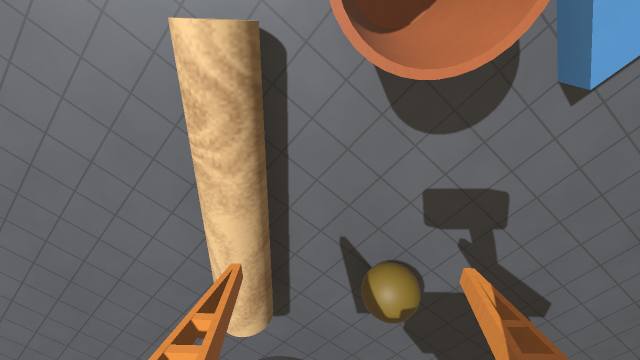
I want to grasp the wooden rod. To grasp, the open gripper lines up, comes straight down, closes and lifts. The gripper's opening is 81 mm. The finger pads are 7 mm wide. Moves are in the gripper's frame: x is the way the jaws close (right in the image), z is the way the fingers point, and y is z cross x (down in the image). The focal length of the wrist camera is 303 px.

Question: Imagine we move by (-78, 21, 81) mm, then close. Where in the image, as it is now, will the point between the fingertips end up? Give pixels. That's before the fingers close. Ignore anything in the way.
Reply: (219, 201)

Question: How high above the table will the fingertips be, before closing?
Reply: 20 mm

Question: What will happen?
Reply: It's held firmly, and lifts cleanly.

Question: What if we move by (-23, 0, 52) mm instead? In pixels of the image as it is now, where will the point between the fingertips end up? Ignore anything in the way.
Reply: (300, 199)

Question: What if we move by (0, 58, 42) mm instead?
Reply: (341, 294)

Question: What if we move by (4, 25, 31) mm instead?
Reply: (352, 263)

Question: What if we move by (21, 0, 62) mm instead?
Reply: (381, 190)
